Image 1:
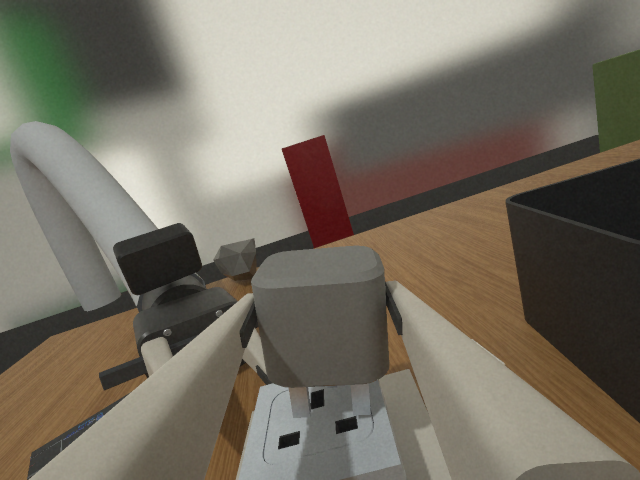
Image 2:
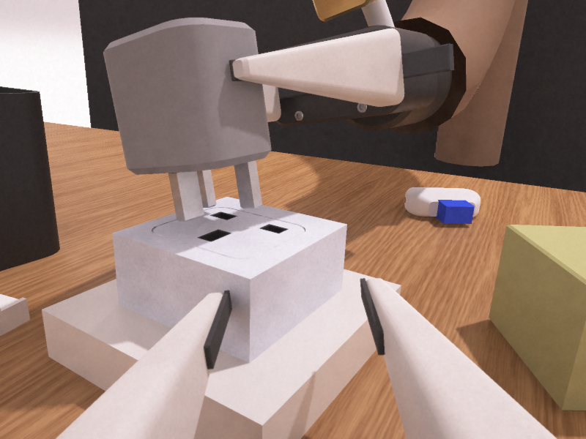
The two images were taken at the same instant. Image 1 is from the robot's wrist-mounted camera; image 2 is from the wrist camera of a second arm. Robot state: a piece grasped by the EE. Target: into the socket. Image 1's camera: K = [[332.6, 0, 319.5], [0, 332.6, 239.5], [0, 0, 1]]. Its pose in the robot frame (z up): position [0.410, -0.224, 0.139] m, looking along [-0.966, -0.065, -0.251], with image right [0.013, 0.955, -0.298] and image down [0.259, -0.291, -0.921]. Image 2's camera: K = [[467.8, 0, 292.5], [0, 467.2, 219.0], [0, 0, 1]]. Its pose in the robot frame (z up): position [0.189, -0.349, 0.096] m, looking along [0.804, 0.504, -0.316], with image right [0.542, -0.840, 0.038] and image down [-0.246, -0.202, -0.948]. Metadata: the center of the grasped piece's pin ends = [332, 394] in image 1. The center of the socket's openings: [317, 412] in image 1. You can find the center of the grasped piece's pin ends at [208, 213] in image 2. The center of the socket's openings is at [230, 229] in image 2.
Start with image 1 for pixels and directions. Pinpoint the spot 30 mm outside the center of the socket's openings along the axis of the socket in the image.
[293, 349]
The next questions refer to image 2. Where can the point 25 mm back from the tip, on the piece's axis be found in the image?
[195, 137]
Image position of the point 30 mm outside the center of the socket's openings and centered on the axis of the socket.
[229, 138]
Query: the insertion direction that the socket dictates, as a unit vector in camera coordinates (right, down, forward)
[-0.04, 0.95, 0.32]
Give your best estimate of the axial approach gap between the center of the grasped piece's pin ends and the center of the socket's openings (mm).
4.4
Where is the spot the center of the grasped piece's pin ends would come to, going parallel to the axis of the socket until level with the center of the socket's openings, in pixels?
[208, 226]
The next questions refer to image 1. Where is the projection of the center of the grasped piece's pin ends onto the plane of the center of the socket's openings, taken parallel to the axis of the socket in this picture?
[335, 403]
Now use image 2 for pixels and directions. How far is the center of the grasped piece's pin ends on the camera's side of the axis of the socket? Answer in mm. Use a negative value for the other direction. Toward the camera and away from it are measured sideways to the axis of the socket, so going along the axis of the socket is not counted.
-3.4
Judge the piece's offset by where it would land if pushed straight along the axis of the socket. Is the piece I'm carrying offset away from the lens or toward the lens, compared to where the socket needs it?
It's offset away from the lens.
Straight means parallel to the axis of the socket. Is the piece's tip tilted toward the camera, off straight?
Yes.
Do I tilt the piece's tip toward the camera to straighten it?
No.
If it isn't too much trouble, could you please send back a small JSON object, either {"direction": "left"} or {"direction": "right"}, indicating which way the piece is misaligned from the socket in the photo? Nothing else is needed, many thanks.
{"direction": "left"}
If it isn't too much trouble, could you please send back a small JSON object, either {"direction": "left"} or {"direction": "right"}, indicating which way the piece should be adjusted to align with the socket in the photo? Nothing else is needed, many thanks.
{"direction": "right"}
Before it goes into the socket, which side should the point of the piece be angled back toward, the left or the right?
It should be angled back toward the left.
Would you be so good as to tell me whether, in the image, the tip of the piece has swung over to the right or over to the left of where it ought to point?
It has swung 8° over to the right.
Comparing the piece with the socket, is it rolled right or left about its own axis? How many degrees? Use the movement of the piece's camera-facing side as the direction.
4° left
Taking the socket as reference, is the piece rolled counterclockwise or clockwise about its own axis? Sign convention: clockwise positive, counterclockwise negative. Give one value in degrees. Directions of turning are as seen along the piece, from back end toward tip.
4
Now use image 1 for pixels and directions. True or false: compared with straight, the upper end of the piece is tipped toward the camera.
True
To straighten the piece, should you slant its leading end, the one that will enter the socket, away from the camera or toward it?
toward
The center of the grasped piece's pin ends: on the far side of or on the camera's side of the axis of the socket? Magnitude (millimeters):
0.4 mm to the far side
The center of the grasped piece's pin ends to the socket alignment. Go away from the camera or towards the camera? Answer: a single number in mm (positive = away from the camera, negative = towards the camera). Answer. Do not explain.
-0.4
